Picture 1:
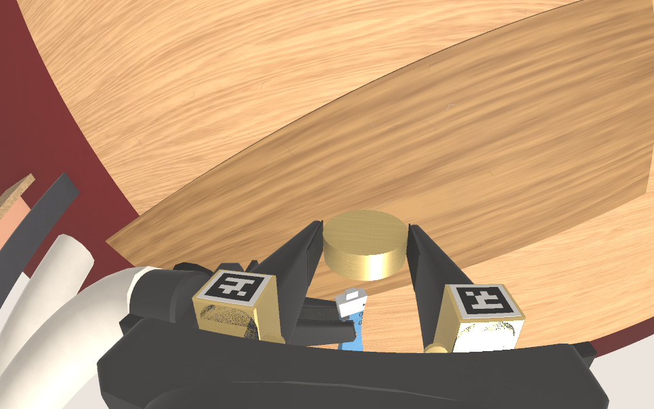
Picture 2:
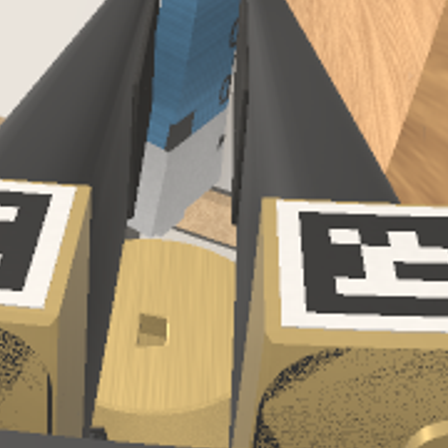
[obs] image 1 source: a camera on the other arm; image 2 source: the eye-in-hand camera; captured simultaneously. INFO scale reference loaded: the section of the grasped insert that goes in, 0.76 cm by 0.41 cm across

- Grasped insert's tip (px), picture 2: [161, 222]
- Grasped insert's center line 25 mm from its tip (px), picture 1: [350, 315]

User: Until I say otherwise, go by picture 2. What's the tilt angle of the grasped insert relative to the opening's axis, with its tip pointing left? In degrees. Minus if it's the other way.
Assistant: 6

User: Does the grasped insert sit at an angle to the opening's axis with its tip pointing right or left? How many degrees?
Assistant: 6° left
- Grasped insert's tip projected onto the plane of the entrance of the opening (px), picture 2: [153, 349]

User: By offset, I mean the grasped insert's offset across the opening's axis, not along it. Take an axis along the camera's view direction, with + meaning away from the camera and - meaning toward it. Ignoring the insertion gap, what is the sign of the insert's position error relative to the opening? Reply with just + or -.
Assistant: -

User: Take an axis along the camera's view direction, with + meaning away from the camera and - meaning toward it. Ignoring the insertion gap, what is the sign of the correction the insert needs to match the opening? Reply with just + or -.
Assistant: +
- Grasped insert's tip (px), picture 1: [351, 290]
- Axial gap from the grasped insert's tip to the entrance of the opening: 28.3 mm
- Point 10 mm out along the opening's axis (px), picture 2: [156, 287]
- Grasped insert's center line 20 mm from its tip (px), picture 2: [182, 119]
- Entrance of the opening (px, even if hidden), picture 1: [359, 254]
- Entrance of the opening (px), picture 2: [153, 329]
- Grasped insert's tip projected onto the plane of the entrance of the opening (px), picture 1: [350, 253]

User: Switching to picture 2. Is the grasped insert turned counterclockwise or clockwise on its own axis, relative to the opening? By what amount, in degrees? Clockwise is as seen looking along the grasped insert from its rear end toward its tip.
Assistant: 33° clockwise
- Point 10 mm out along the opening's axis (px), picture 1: [359, 268]

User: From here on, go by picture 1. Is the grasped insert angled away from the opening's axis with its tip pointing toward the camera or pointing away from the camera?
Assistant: Toward

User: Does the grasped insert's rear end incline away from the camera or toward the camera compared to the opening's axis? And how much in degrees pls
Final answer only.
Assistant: 6° away
